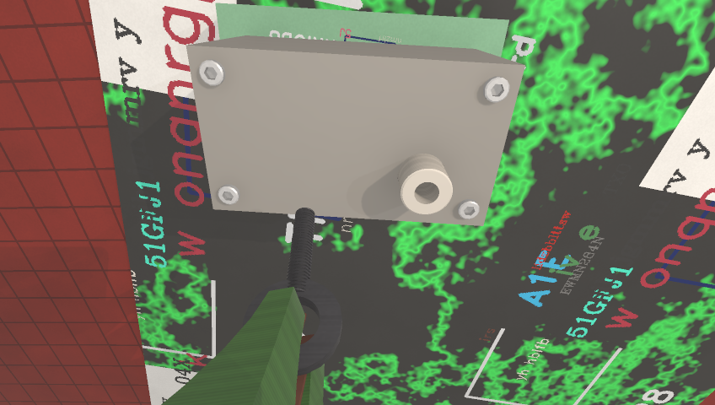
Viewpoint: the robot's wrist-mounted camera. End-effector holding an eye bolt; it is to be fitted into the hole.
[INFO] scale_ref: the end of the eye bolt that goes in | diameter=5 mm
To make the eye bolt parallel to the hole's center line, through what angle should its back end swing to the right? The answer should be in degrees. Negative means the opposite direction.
-4

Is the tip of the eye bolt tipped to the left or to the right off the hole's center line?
left

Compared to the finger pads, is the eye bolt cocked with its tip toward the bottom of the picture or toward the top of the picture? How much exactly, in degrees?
up, 20°

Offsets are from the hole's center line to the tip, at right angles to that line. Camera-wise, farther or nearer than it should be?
Farther

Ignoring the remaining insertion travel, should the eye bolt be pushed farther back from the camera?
No.

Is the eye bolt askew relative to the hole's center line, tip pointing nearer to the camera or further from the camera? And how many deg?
nearer, 15°

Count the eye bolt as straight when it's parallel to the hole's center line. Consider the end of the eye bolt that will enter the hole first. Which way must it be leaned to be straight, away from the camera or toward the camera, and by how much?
Away from the camera, 15°

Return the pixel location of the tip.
(305, 214)

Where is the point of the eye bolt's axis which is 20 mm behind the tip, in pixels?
(298, 283)

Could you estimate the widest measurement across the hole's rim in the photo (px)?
25 px

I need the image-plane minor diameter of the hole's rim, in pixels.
22 px

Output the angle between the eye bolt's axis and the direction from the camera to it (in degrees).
46°

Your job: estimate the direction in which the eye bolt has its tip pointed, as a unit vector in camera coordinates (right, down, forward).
[-0.03, -0.69, 0.73]

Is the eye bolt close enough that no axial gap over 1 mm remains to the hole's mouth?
yes

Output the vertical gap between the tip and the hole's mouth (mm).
0.8 mm

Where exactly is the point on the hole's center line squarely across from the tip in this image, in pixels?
(427, 194)

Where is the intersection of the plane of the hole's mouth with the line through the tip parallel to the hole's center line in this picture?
(305, 212)

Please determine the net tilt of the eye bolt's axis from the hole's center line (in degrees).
16°
